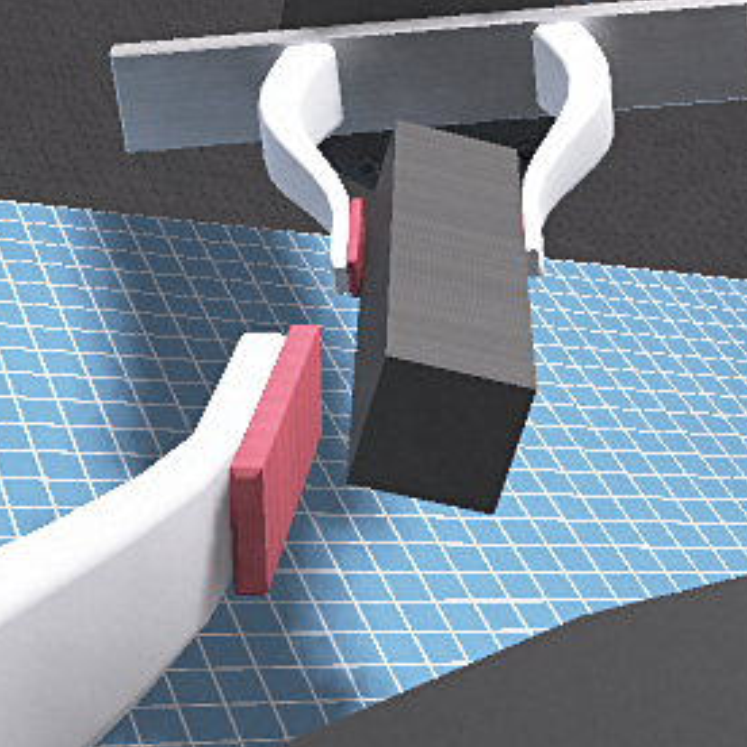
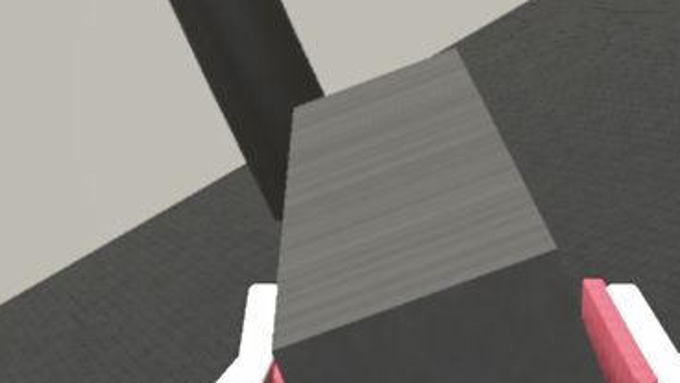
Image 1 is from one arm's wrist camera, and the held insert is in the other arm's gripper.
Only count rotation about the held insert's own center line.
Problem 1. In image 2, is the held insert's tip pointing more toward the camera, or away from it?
Away
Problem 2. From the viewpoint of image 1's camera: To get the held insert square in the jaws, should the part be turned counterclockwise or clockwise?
Counterclockwise
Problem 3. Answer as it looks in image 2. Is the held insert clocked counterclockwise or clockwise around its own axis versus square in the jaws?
Counterclockwise
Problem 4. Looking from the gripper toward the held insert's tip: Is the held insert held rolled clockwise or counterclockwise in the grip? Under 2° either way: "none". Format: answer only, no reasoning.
Counterclockwise
